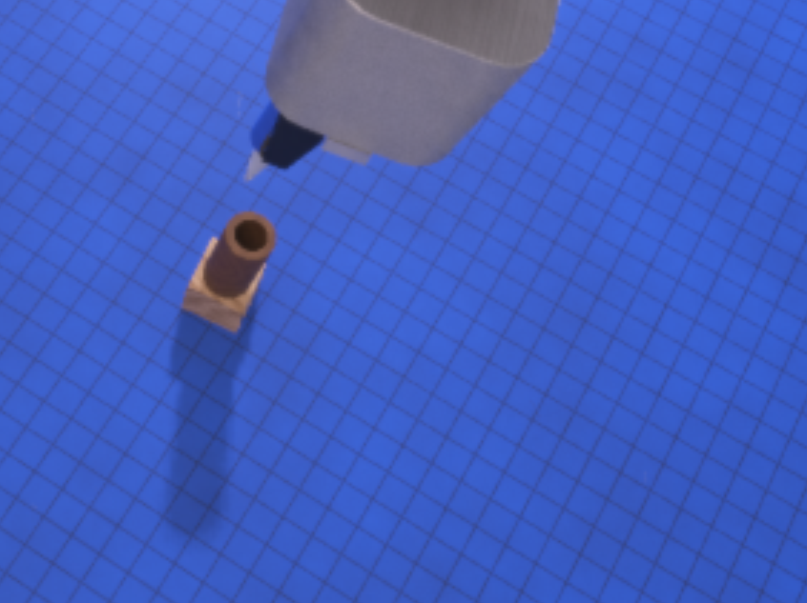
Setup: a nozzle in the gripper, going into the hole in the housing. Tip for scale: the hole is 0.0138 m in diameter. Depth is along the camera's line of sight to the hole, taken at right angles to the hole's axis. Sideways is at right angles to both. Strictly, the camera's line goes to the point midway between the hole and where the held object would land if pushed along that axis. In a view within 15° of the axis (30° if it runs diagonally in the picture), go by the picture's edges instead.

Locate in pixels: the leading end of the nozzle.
(246, 178)
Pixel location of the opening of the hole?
(251, 235)
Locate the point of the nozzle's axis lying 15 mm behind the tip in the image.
(257, 163)
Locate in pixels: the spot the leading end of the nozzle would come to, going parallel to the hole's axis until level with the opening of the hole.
(222, 224)
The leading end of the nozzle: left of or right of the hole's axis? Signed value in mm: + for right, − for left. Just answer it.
-12.1
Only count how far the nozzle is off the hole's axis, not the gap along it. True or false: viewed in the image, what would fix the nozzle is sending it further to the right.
True
